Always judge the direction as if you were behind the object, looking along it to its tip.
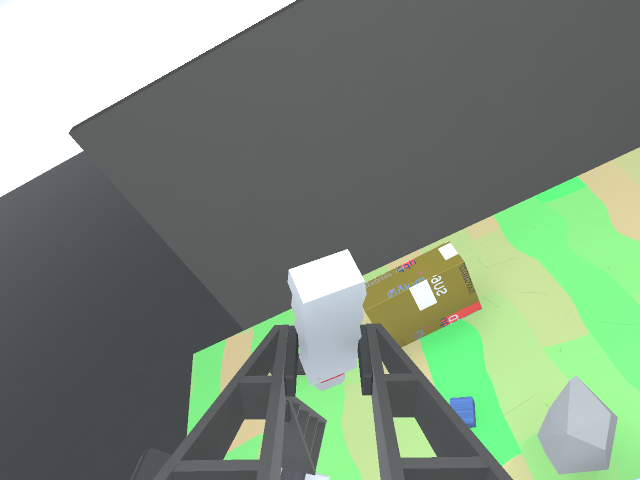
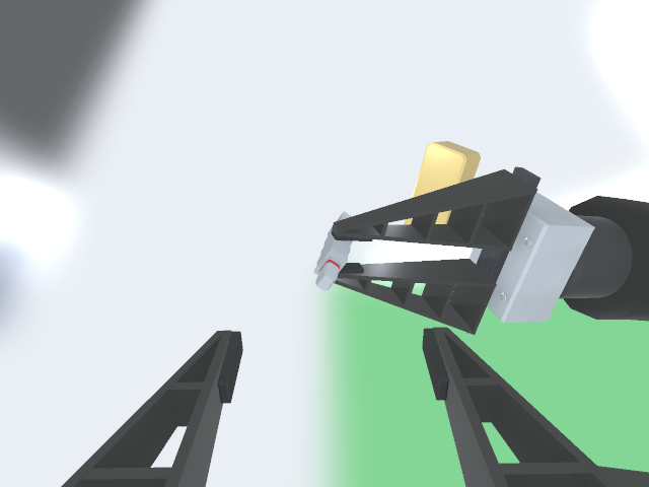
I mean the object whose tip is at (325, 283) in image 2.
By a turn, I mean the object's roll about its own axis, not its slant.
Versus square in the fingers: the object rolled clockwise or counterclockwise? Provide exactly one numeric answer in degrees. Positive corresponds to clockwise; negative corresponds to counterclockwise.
-21
